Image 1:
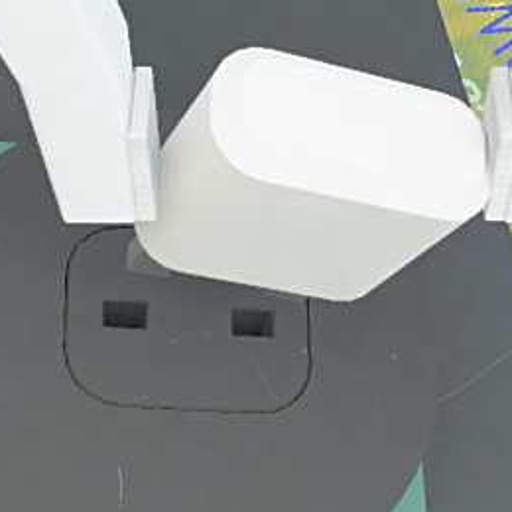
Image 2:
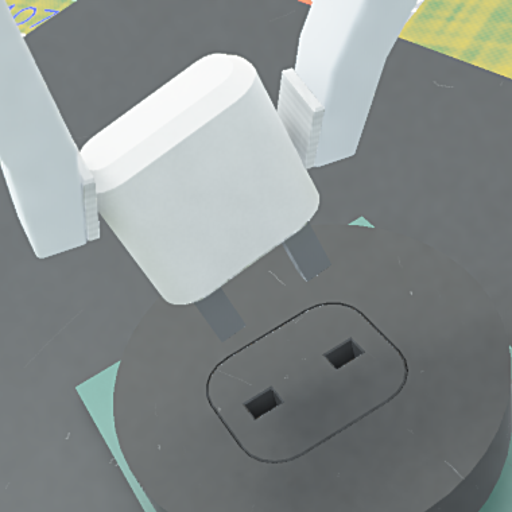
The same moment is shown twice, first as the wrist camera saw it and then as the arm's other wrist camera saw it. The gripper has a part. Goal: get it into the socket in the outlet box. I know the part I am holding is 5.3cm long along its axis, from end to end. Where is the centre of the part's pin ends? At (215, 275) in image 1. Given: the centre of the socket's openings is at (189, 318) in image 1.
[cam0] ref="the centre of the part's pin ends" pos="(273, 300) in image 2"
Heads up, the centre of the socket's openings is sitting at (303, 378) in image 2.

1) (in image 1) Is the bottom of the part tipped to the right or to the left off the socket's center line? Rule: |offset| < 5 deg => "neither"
Left
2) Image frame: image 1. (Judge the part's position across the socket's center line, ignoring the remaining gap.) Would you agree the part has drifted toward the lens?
Yes
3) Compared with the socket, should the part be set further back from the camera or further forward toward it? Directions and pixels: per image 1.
Further back
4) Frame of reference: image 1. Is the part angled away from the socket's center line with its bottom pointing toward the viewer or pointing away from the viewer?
Away
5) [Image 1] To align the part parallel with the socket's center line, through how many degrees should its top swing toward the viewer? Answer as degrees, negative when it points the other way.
-4
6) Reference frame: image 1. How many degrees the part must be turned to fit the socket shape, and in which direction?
3° counterclockwise
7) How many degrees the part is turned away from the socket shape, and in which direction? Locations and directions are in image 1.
3° clockwise
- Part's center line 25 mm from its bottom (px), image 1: (277, 214)
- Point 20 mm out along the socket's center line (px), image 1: (211, 263)
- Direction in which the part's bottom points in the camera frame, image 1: [-0.38, 0.26, 0.89]
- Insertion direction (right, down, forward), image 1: [-0.23, 0.39, 0.89]
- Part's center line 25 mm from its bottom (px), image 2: (223, 220)
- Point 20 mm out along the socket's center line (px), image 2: (287, 323)
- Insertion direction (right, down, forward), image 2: [0.29, 0.63, 0.72]
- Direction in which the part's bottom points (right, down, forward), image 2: [0.47, 0.61, 0.64]
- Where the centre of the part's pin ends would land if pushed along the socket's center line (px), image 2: (294, 366)
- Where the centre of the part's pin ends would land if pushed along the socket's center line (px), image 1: (189, 340)
